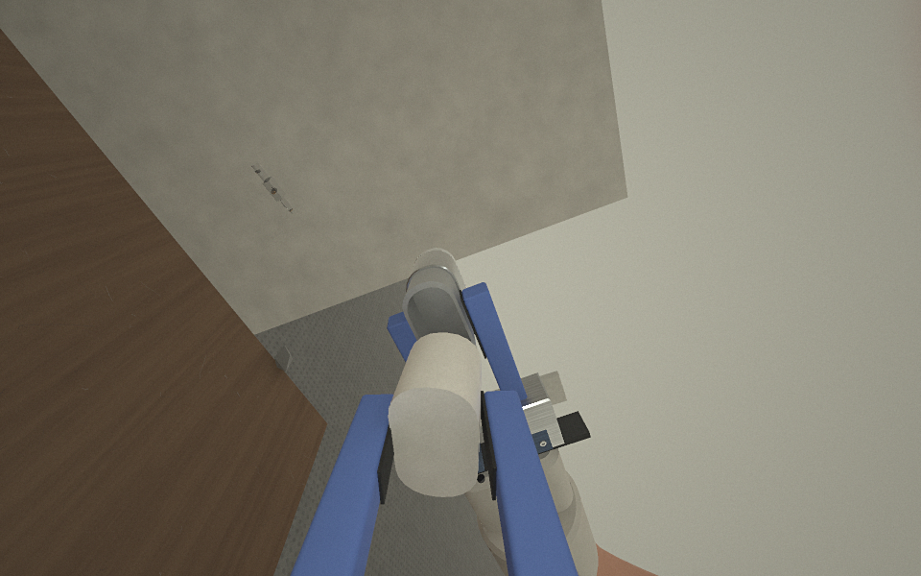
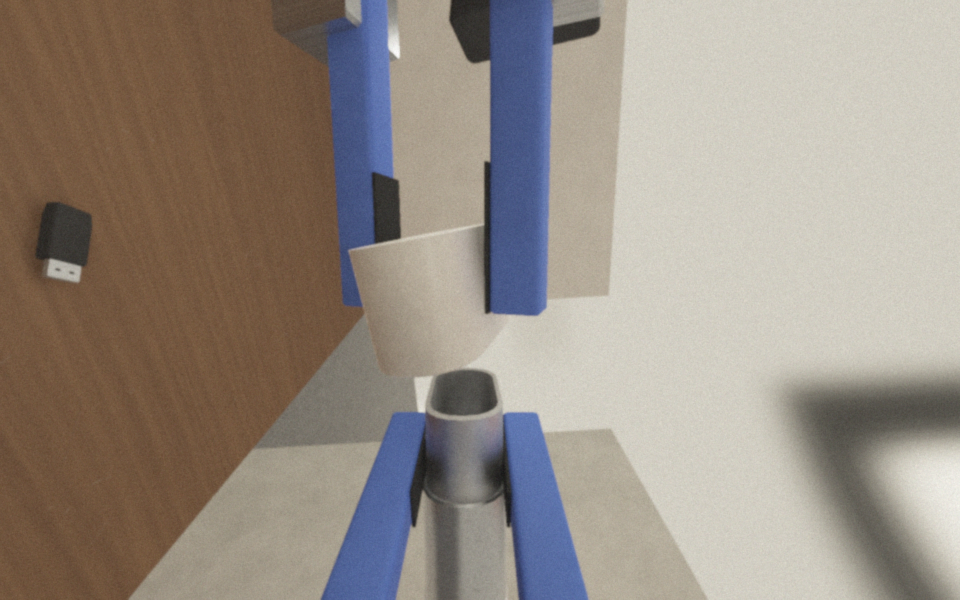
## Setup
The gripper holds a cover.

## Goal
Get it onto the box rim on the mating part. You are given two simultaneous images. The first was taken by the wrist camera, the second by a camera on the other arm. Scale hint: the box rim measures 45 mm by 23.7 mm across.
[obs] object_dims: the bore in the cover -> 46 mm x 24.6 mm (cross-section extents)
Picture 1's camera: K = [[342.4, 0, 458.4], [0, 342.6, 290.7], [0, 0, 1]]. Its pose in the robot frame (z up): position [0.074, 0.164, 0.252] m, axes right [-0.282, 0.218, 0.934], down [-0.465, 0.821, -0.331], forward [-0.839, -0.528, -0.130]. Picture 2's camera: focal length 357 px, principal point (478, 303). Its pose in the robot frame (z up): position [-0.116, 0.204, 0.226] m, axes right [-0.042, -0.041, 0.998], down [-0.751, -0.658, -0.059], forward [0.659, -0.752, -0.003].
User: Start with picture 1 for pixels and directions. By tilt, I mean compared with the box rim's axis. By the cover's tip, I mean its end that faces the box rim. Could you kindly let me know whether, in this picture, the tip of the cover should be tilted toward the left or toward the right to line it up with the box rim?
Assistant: The tip should be tilted toward the left.
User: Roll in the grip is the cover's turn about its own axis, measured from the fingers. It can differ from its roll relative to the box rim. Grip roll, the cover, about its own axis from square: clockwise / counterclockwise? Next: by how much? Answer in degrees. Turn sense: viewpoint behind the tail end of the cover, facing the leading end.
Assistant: counterclockwise, 0.5 degrees
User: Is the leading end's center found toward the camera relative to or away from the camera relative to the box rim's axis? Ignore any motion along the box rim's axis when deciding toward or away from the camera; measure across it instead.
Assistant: away
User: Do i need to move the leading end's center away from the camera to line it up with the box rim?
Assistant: no
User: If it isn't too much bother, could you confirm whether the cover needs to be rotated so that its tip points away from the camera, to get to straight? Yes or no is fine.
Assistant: Yes
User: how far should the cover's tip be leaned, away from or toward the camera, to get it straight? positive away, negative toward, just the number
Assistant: +8.5°
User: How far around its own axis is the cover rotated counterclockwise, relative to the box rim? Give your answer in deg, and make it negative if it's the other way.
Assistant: -21.8
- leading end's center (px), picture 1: (446, 384)
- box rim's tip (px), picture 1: (440, 328)
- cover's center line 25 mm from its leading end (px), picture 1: (436, 435)
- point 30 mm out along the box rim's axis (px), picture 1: (438, 362)
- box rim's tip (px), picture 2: (464, 389)
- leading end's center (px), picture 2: (451, 338)
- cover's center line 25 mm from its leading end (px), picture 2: (433, 251)
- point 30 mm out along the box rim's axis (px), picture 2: (463, 300)
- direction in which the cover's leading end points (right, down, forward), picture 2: [0.17, 0.96, 0.23]
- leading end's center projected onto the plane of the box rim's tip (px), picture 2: (452, 408)
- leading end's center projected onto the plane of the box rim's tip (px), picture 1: (446, 359)
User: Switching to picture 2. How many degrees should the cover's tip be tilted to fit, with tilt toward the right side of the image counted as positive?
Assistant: -10.0°
